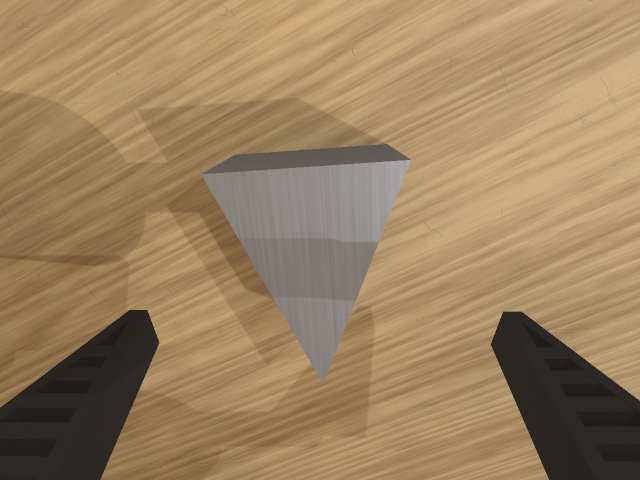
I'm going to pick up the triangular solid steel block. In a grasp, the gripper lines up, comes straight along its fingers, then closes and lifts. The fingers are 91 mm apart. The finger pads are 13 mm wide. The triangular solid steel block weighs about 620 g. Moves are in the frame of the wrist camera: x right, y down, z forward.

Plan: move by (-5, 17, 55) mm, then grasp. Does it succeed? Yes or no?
No

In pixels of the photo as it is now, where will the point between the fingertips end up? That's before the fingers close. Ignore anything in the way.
(310, 337)
